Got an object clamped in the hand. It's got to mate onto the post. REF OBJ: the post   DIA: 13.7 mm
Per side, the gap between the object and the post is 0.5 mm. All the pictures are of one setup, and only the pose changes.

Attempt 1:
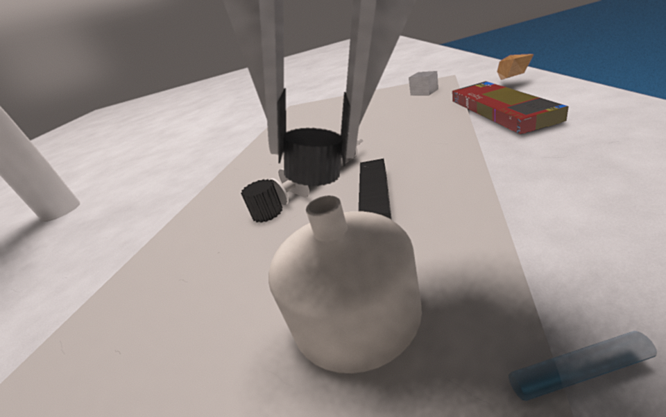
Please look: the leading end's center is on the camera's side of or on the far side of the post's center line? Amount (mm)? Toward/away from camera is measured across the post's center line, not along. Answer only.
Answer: Far side, 1.8 mm
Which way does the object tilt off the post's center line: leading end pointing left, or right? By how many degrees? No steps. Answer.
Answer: Left, 17°
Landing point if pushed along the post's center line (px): [321, 203]

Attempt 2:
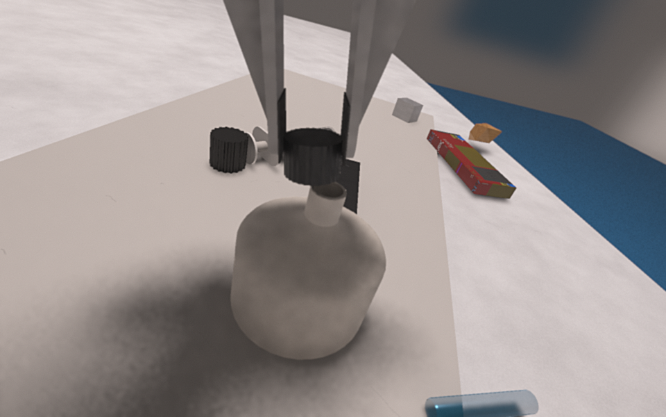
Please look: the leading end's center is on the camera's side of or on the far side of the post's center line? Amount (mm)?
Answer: Far side, 1.6 mm
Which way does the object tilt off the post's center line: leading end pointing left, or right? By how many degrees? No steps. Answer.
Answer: Right, 10°
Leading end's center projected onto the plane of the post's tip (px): [310, 181]

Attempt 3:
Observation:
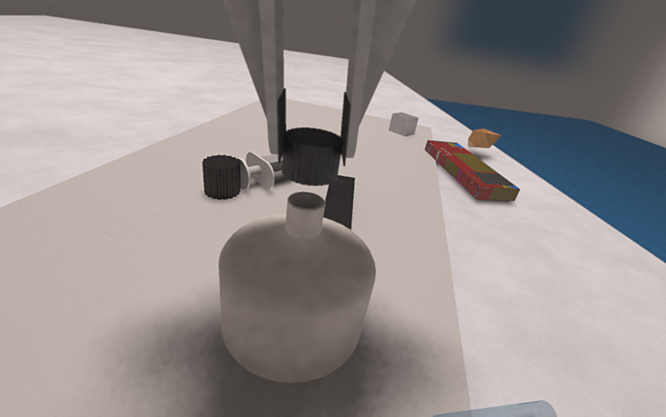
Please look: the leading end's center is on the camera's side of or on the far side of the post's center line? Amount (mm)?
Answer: Far side, 5.5 mm
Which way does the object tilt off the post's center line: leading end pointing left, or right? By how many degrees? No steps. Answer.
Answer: 0°
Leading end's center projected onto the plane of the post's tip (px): [307, 193]

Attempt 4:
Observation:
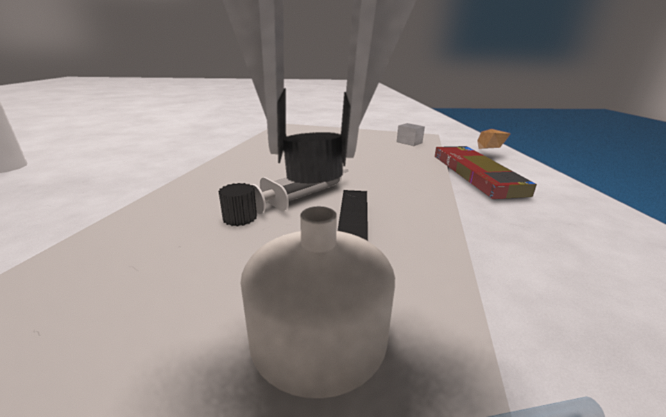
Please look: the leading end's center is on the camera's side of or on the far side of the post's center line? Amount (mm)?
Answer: Far side, 2.7 mm
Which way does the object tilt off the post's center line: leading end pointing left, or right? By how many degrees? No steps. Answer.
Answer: Right, 4°
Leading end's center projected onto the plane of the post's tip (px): [315, 210]

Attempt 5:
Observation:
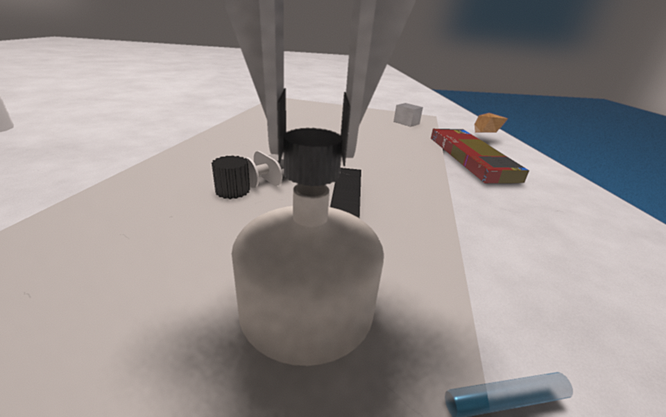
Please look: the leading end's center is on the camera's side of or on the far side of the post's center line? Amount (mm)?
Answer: 0.0 mm
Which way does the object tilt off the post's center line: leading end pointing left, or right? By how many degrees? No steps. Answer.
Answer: 0°
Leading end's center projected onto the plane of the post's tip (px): [311, 189]

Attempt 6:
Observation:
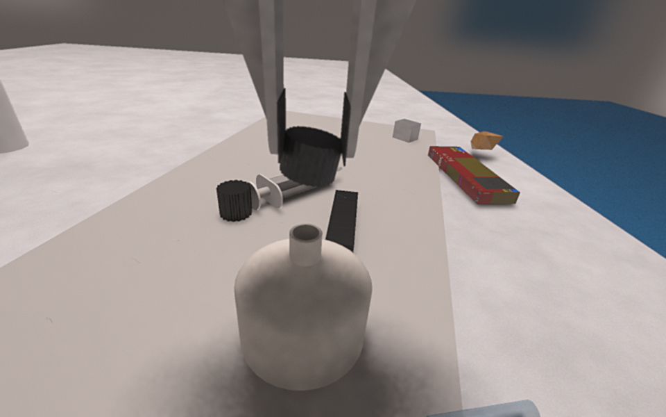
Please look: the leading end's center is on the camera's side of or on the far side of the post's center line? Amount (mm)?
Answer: Camera's side, 2.9 mm
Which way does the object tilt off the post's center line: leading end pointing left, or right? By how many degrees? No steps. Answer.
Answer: Left, 10°
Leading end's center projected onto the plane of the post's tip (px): [305, 236]

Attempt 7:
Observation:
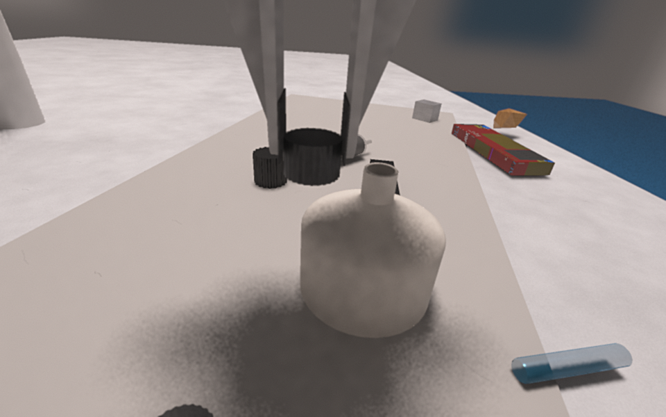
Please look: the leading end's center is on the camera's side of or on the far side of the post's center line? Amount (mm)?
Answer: Camera's side, 11.9 mm
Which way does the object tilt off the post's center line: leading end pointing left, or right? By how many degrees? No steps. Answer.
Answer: 0°
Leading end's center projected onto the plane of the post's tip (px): [311, 175]
